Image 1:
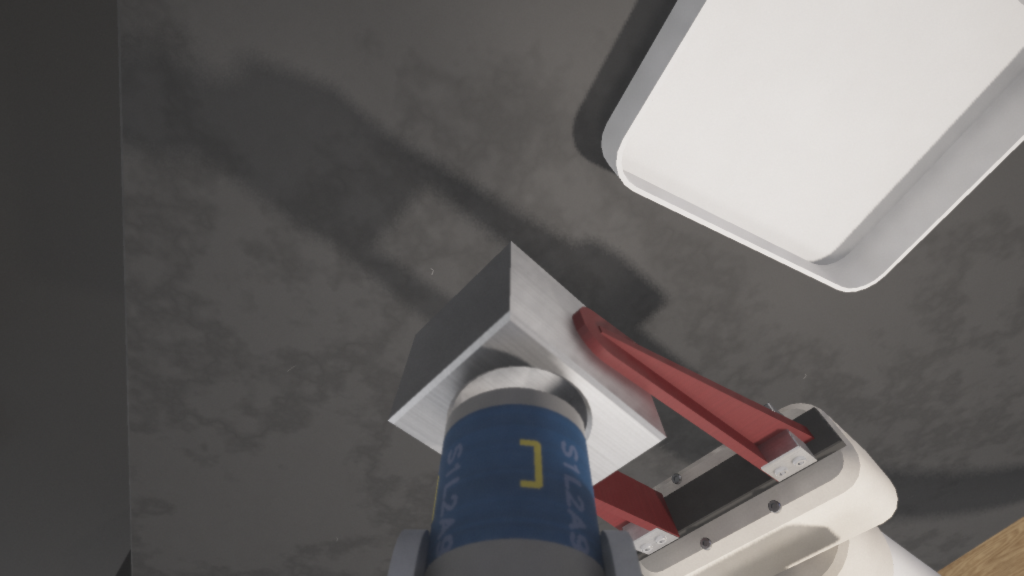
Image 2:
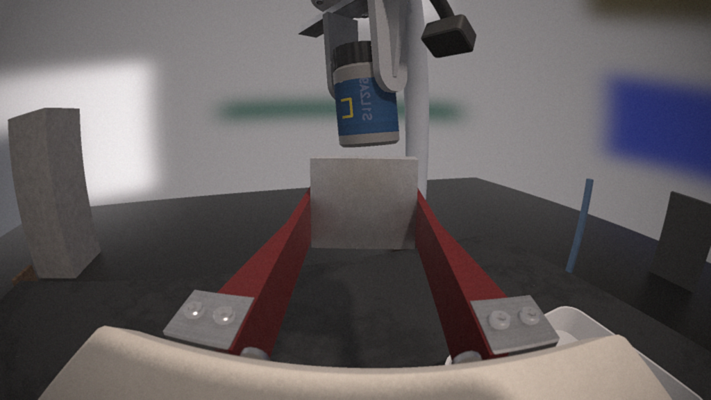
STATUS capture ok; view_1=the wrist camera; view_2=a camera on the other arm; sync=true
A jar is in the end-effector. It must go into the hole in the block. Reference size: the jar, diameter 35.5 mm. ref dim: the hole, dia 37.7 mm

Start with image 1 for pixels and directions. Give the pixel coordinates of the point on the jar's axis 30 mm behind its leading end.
(514, 548)

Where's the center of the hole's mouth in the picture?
(519, 424)

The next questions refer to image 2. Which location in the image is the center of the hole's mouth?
(365, 156)

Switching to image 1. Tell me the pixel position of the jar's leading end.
(514, 428)

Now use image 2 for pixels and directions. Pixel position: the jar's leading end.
(369, 145)

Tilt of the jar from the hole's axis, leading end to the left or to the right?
right

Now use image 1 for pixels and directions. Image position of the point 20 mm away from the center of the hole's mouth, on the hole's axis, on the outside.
(520, 485)

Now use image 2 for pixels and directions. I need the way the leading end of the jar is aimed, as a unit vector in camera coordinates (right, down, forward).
[0.09, 0.97, 0.23]

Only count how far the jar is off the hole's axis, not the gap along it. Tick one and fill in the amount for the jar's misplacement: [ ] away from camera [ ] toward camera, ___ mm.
Away from camera, 4.4 mm

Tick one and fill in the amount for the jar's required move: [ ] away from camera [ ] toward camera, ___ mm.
Toward camera, 4.4 mm

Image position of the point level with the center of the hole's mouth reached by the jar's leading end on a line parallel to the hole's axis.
(369, 156)

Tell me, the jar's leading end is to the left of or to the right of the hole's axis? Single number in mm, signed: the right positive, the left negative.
2.7

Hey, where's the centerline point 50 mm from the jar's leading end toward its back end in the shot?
(362, 61)

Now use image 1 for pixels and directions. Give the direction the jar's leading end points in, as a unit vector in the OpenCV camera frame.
[0.00, -0.59, 0.81]

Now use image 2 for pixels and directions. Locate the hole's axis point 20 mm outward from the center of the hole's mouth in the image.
(365, 121)

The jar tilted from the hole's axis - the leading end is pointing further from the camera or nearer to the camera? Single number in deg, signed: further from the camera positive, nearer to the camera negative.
5

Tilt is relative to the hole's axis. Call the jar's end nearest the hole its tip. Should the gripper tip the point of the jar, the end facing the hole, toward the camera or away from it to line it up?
Toward the camera

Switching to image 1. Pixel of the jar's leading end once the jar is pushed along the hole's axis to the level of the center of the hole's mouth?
(514, 410)

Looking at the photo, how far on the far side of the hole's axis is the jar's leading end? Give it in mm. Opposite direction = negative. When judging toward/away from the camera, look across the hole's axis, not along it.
-5.0
